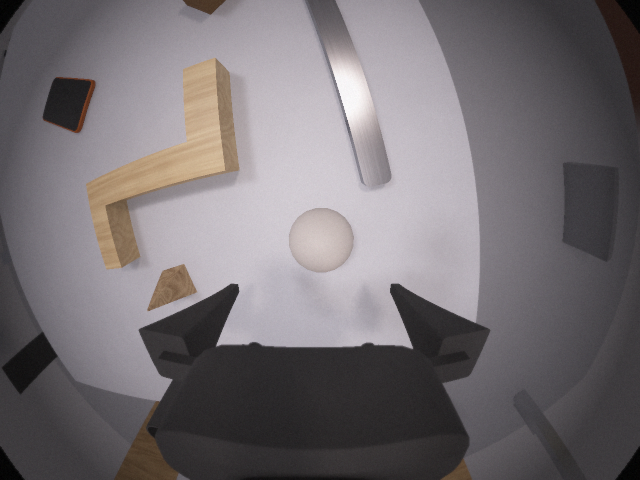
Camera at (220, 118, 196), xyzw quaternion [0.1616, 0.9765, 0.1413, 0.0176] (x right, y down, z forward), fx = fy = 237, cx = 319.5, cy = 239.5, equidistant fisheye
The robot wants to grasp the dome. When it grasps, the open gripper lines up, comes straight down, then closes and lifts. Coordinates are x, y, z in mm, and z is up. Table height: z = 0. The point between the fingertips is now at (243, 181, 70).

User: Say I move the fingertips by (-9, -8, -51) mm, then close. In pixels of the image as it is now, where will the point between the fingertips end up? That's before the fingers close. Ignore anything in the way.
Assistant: (322, 246)

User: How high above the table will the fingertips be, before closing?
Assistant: 19 mm

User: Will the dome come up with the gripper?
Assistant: No.

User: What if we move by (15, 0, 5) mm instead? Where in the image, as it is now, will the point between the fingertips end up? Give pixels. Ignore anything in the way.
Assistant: (290, 300)

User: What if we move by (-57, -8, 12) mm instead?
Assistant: (409, 254)

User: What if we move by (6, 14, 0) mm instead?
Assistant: (312, 310)

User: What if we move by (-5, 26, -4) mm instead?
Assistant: (334, 317)
